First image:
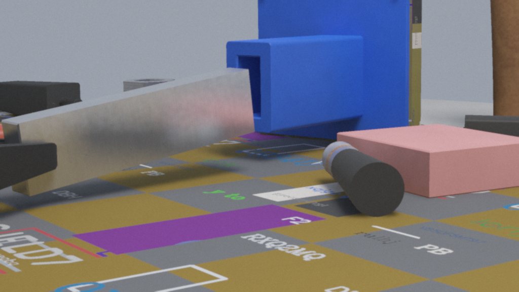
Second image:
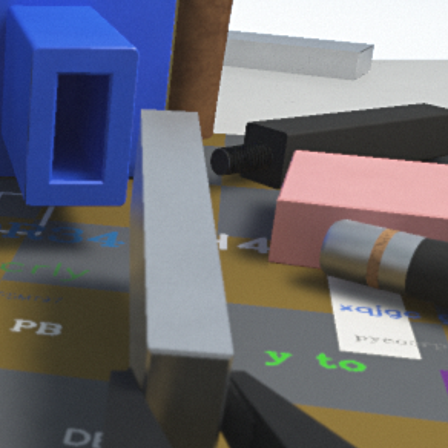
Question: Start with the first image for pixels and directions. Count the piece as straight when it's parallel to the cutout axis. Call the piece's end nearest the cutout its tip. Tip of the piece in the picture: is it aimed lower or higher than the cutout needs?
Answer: higher

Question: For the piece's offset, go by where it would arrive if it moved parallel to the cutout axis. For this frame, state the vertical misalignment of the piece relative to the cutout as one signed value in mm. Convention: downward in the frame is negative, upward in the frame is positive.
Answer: -5.7 mm

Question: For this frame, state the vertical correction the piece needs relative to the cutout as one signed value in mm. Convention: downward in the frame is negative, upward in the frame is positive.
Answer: +5.7 mm

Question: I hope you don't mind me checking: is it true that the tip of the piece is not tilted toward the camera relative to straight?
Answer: No

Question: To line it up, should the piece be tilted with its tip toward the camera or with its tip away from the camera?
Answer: Tilt it 11° with its tip away from the camera.

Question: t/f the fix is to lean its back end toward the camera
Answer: true

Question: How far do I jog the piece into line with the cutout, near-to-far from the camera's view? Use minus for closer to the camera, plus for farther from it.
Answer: +17.4 mm

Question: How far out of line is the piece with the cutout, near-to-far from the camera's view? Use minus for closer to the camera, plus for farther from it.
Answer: -17.4 mm
